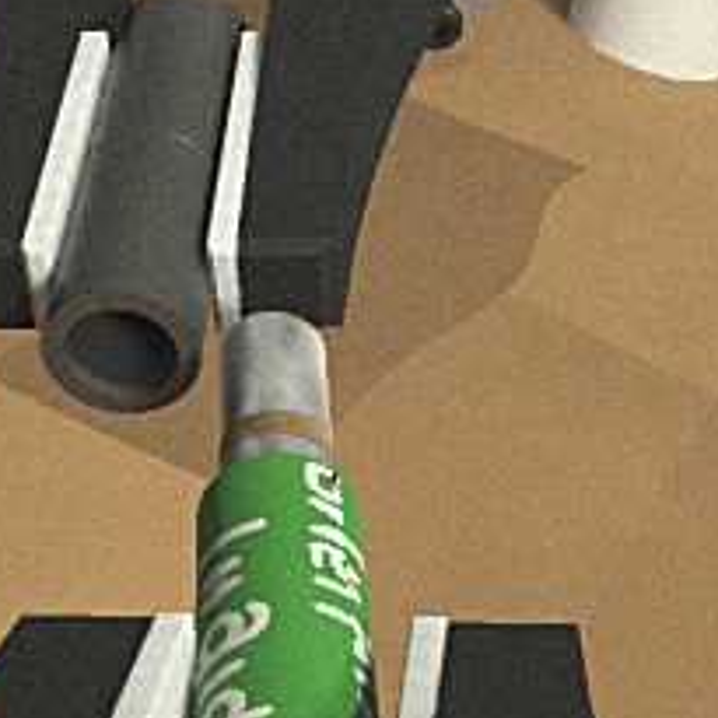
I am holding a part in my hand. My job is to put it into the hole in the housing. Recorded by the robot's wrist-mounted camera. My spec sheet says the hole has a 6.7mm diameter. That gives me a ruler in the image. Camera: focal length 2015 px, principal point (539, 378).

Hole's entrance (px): (121, 353)
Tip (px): (271, 353)
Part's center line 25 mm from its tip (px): (284, 644)
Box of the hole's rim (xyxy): [63, 309, 178, 396]
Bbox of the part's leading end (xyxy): [218, 309, 324, 396]
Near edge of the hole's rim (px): (126, 310)
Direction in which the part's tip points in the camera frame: [-0.13, -0.57, 0.81]
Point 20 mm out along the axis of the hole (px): (68, 606)
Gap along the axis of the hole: 0.6 mm
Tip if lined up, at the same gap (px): (119, 360)
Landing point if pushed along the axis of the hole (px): (272, 347)
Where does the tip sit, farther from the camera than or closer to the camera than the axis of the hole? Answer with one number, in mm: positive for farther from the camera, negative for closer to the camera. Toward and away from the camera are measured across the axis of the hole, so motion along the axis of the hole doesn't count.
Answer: -2.3
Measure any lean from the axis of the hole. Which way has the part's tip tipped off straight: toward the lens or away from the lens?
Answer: Away from the lens, by 7°.
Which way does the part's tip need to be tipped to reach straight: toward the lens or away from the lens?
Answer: Toward the lens, by 7°.
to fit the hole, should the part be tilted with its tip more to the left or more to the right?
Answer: right
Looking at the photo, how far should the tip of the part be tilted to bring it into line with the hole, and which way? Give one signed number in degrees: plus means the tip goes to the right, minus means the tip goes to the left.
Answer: 5°
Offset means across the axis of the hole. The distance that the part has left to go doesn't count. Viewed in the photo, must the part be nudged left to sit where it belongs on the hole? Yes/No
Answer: Yes
